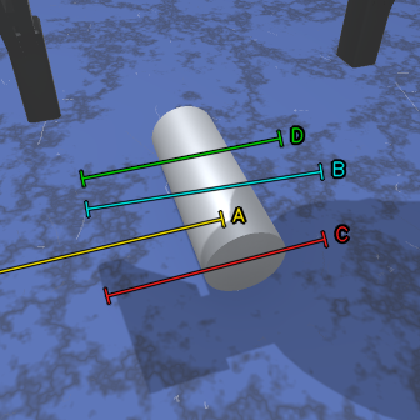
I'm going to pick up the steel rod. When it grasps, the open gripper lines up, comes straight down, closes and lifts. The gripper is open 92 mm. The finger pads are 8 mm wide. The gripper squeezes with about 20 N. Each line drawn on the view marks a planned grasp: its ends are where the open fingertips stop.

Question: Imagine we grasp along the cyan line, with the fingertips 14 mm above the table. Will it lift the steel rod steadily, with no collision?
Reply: Yes.
